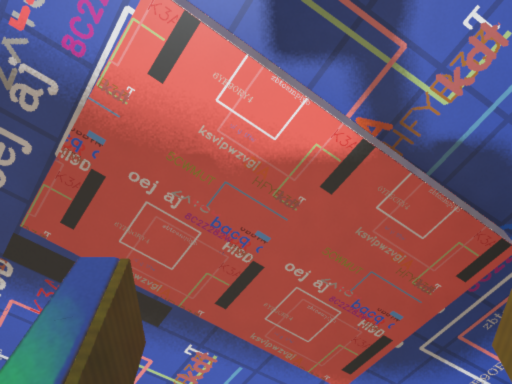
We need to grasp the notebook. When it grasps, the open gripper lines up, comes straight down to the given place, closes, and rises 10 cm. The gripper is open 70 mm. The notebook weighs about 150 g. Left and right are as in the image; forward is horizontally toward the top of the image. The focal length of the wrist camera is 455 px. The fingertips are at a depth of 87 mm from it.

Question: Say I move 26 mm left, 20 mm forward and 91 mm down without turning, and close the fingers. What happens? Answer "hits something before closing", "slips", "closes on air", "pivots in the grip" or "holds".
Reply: hits something before closing

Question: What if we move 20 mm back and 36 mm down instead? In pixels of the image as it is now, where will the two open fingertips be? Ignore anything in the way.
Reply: (179, 265) and (427, 266)

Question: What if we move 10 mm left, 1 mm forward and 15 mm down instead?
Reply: (111, 249) and (428, 249)

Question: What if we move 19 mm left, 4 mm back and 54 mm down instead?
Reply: (121, 184) and (354, 184)

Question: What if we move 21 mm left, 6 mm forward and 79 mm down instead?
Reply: (132, 122) and (339, 121)

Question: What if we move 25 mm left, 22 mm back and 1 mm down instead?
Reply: (43, 370) and (360, 373)
